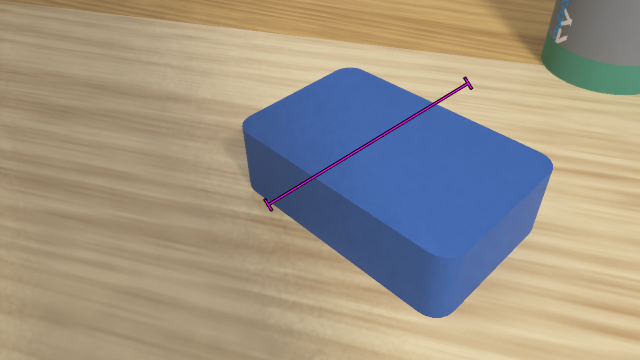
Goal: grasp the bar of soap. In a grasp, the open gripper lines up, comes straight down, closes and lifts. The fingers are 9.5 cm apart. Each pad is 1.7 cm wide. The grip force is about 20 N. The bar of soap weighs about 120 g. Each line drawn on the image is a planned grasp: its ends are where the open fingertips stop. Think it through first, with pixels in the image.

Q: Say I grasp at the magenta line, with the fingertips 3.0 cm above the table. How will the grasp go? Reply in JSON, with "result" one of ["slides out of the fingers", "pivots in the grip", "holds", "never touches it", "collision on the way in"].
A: Open fingertips: (268, 204) and (468, 83)
Way in: clear.
Between the pads: nothing. They close 0.3 cm short of it.
Answer: {"result": "never touches it"}
